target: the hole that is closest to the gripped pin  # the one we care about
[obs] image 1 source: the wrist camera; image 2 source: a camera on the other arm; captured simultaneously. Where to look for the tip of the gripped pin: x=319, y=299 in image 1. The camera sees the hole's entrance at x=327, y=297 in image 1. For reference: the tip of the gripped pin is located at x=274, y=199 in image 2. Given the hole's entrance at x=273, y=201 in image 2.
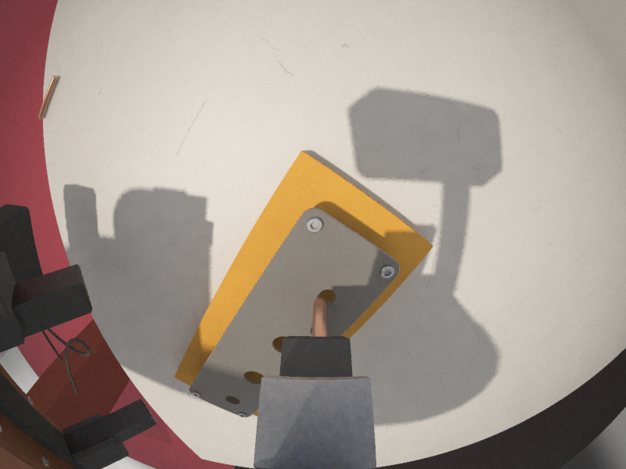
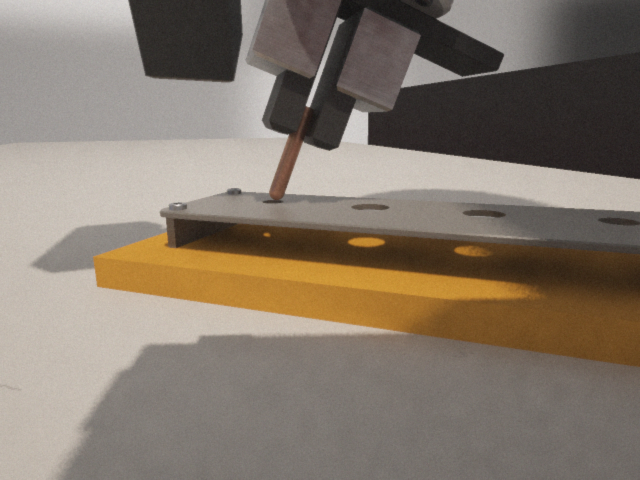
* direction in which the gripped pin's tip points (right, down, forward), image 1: [0.01, -0.66, 0.75]
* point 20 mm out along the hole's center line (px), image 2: x=271, y=141
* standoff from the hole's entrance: 1.2 mm
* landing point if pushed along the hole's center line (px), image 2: x=274, y=203
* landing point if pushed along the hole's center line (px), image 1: x=319, y=297
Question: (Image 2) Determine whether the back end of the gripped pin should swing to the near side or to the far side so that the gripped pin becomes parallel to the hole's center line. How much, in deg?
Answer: 2.6 deg to the near side
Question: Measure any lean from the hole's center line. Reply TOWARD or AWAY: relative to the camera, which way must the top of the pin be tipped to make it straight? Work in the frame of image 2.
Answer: TOWARD
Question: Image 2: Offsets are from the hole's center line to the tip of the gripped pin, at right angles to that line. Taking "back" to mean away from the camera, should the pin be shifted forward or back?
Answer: back
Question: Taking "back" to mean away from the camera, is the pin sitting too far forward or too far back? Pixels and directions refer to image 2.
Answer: too far forward
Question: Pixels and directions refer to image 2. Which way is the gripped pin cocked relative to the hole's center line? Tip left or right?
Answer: left
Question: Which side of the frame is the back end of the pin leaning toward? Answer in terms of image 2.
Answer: Right
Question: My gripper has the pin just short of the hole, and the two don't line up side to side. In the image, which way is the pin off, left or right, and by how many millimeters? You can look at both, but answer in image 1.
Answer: Left, 3.2 mm
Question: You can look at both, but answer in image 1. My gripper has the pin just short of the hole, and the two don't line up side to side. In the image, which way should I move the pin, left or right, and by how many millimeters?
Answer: Right, 3.2 mm
